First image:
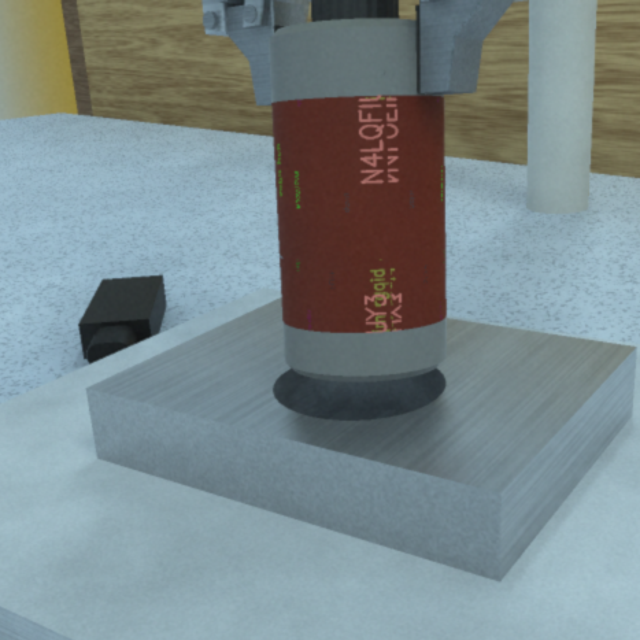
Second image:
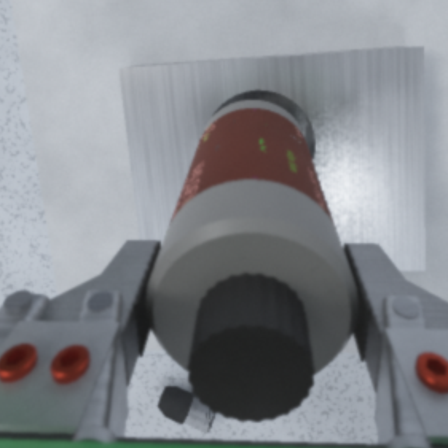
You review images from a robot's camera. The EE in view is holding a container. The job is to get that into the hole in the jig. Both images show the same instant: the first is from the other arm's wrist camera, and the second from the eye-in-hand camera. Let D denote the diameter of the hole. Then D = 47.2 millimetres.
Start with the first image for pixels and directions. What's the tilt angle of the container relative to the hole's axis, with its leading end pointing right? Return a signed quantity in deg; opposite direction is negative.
-1
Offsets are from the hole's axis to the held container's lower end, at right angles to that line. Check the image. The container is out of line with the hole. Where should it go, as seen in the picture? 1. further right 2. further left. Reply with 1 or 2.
2
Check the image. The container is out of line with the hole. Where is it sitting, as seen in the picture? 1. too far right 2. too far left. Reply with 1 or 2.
1
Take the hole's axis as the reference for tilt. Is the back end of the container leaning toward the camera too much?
No
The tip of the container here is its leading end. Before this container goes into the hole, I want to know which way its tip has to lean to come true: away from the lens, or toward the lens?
Away from the lens
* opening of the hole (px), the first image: (359, 383)
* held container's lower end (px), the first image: (365, 363)
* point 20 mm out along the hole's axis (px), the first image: (355, 313)
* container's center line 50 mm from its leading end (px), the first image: (360, 173)
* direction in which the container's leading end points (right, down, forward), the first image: [0.03, 0.97, 0.22]
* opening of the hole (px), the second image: (259, 144)
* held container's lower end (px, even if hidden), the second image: (252, 149)
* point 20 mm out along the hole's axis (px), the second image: (256, 158)
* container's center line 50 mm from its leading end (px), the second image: (252, 218)
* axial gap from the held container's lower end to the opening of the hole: 6 mm
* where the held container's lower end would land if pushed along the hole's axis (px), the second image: (253, 144)
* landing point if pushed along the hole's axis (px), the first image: (366, 385)
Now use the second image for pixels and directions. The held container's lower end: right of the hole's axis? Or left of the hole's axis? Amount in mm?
left, 2 mm
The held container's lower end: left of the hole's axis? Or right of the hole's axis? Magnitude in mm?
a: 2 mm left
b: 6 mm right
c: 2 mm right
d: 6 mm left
a
